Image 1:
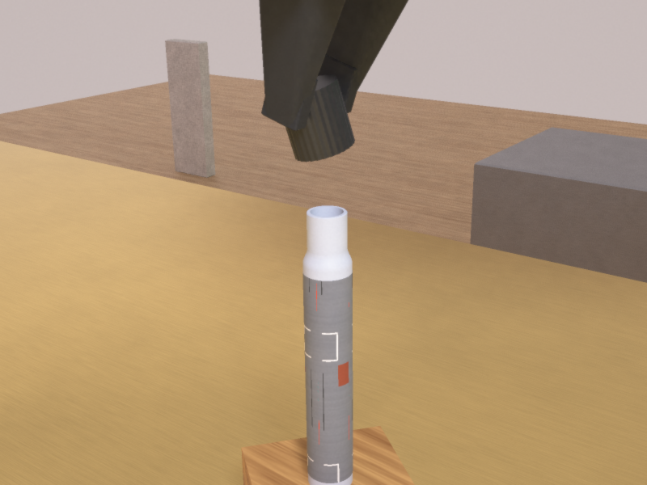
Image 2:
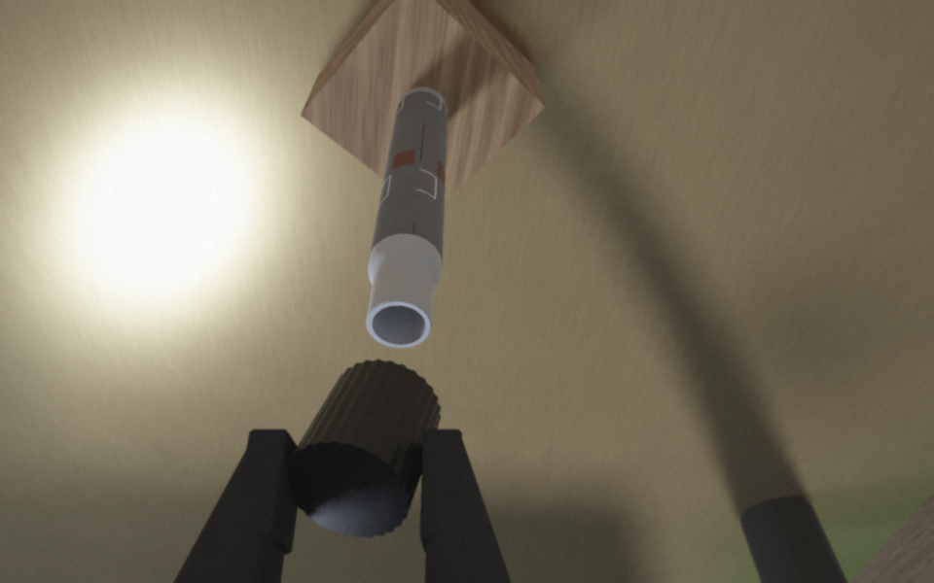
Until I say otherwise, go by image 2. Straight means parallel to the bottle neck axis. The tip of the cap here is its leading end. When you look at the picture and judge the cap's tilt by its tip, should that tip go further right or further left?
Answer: The tip should go further left.
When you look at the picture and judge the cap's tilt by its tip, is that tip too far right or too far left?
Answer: The tip is too far right.
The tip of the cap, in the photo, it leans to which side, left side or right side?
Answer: right
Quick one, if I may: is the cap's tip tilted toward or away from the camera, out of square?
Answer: Away
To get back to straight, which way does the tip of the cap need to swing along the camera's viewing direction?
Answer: Toward the camera
